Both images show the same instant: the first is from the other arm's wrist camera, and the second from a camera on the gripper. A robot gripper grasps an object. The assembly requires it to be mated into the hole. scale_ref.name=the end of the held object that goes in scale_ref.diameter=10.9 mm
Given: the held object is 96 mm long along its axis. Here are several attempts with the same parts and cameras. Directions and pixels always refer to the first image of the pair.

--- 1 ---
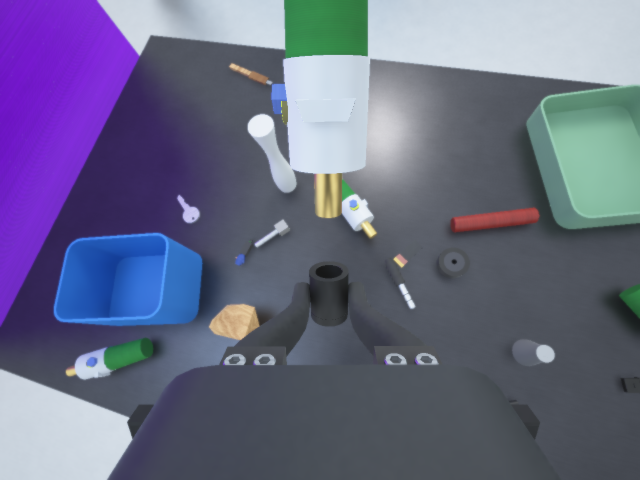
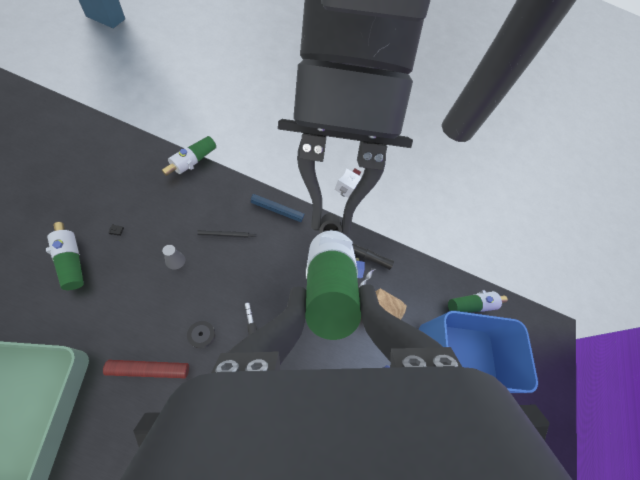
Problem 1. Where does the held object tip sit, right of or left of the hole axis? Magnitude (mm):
0.3 mm right

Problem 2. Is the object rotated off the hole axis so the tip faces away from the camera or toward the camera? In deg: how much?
0 degrees

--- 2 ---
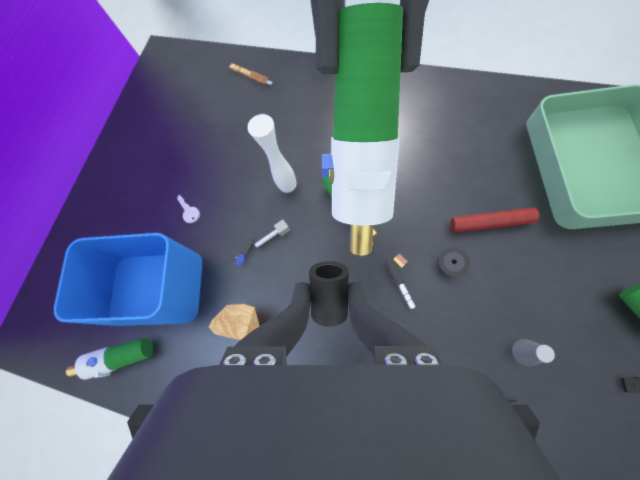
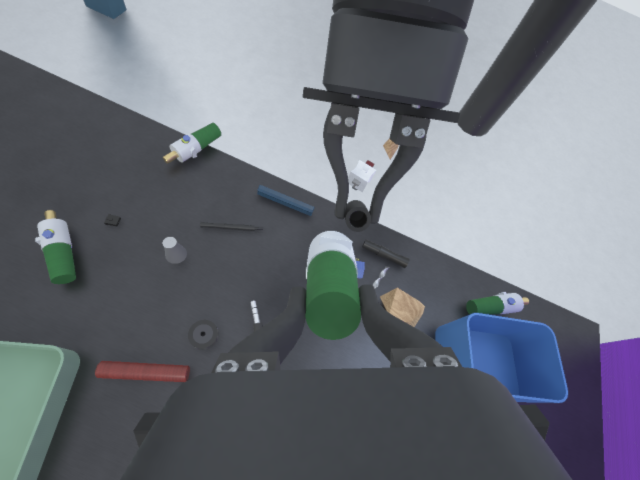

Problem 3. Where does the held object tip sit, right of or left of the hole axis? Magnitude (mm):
14.9 mm right

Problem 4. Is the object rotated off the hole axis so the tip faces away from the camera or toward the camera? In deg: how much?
0 degrees

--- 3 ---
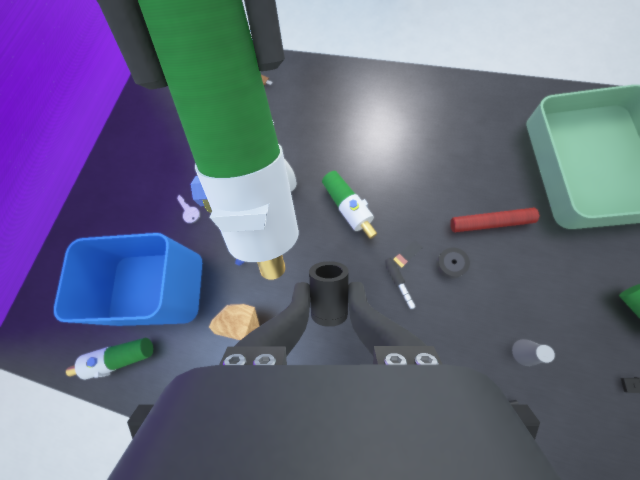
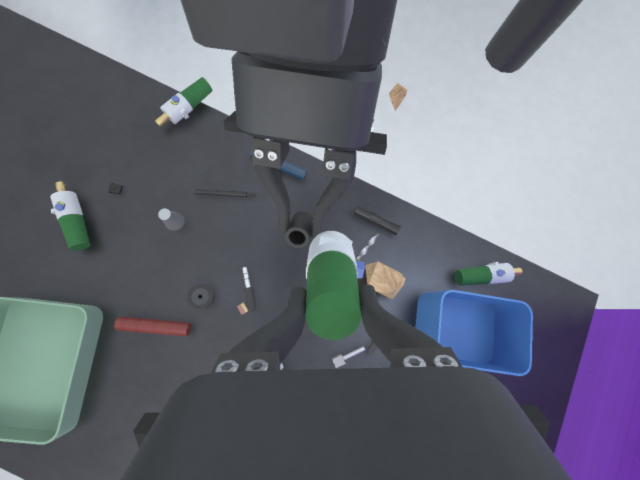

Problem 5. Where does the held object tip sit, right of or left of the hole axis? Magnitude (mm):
24.2 mm left

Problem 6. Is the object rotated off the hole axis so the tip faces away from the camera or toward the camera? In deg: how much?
15 degrees away

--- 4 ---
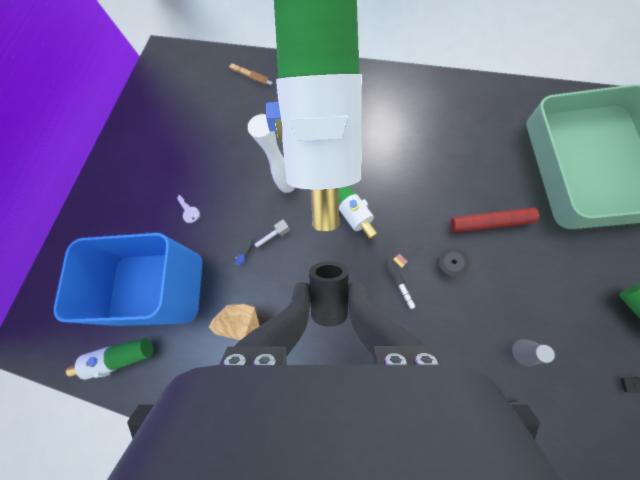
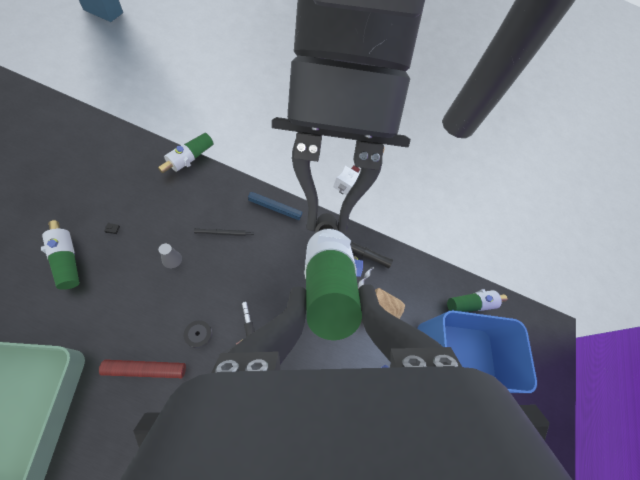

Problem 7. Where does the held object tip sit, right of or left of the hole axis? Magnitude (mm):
0.8 mm left

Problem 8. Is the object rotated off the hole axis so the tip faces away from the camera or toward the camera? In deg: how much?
0 degrees

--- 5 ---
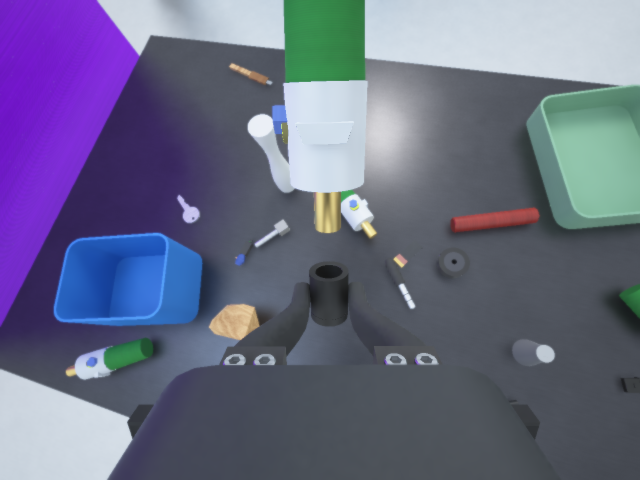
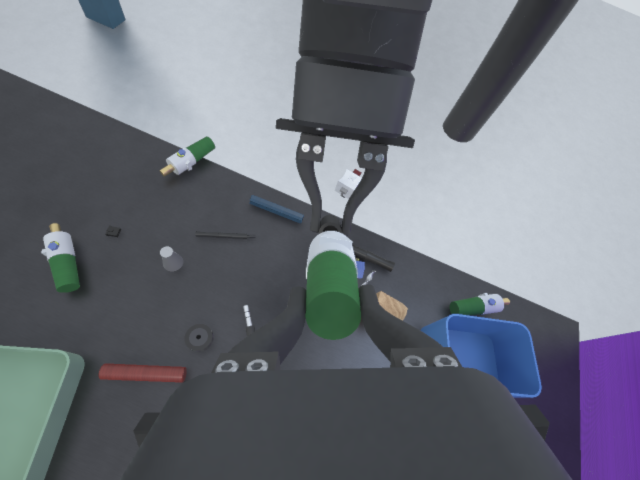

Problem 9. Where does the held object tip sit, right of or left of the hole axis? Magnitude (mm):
0.0 mm

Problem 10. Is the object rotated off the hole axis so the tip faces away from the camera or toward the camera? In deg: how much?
0 degrees

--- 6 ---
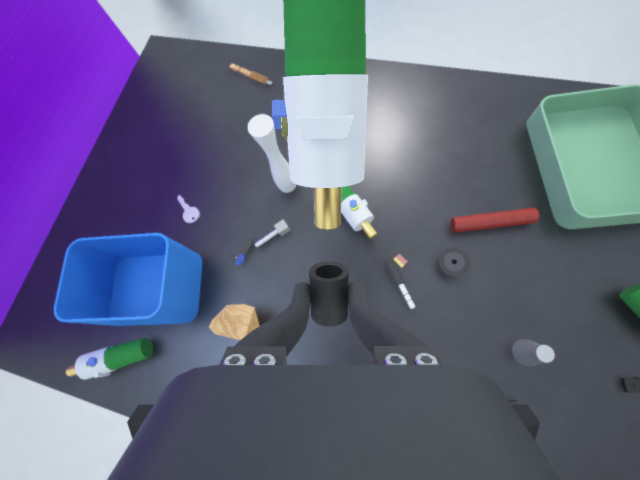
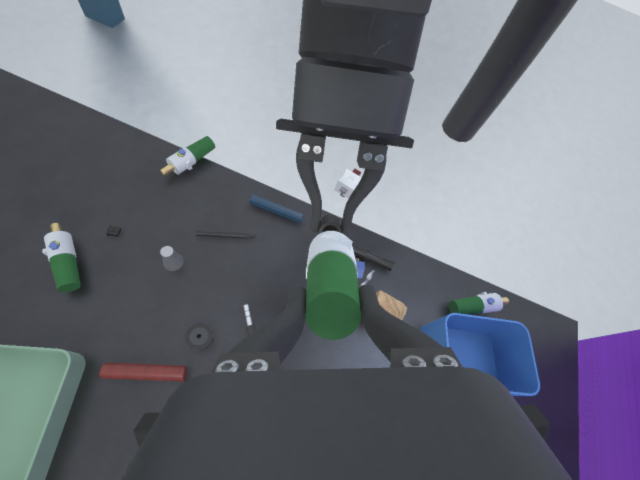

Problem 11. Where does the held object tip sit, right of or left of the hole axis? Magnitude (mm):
0.0 mm

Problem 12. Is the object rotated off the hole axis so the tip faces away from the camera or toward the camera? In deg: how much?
0 degrees
